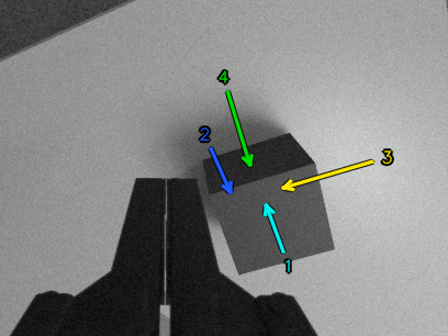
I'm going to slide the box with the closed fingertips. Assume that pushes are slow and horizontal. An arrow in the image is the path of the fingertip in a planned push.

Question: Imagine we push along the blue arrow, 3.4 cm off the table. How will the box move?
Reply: It slides, and turns counterclockwise by about 15° (seen from above).
